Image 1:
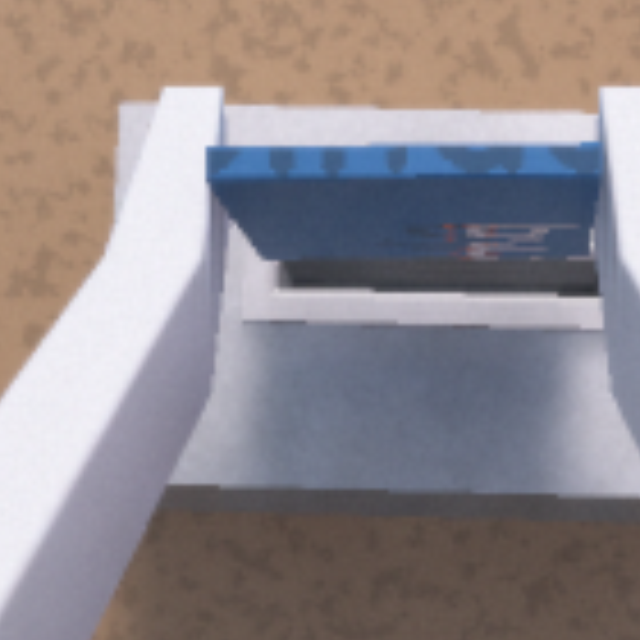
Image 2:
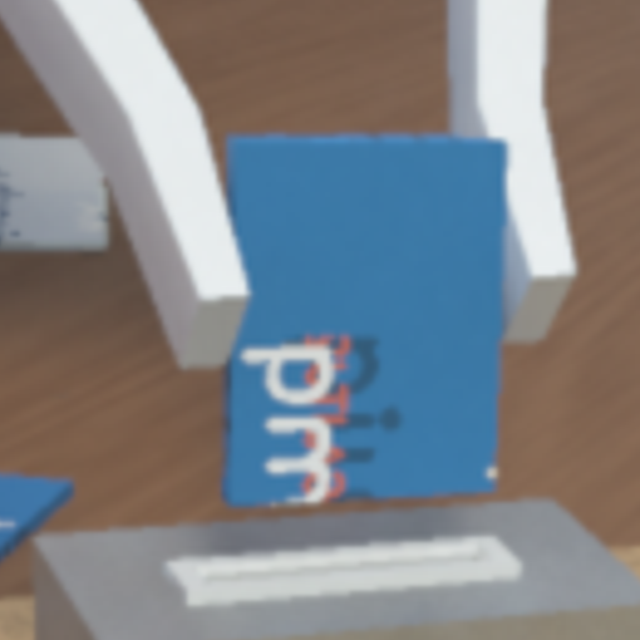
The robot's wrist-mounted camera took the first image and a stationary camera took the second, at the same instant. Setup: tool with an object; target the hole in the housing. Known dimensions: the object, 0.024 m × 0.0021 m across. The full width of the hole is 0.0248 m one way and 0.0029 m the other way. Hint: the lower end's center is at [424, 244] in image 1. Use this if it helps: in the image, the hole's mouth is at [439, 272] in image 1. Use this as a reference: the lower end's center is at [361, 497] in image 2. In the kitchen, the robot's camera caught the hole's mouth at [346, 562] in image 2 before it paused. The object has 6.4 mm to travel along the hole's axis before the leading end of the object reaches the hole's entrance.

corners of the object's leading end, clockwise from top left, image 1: [262, 232], [587, 229], [588, 257], [262, 260]
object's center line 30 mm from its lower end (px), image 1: [403, 167]
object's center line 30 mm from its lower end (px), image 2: [370, 160]
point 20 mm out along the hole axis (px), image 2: [348, 347]
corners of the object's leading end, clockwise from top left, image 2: [222, 501], [485, 486], [494, 493], [229, 508]
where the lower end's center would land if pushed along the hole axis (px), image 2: [360, 565]
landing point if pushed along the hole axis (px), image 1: [426, 260]
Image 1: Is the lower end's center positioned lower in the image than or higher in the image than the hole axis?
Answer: higher
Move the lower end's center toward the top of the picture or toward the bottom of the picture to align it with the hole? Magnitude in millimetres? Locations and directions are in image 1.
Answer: down, 0.9 mm
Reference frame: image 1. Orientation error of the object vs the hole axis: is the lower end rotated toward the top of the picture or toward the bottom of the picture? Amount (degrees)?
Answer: up, 2°
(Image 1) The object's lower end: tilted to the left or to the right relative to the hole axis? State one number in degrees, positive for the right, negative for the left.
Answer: +1
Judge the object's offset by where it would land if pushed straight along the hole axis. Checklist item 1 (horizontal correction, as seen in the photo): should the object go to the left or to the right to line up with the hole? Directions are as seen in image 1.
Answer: Right
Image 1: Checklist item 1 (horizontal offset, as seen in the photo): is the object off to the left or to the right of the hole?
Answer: Left
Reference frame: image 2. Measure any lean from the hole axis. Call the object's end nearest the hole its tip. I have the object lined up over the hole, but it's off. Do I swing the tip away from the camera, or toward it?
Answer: Away from the camera.
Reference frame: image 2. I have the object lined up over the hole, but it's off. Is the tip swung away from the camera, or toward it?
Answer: Toward the camera.
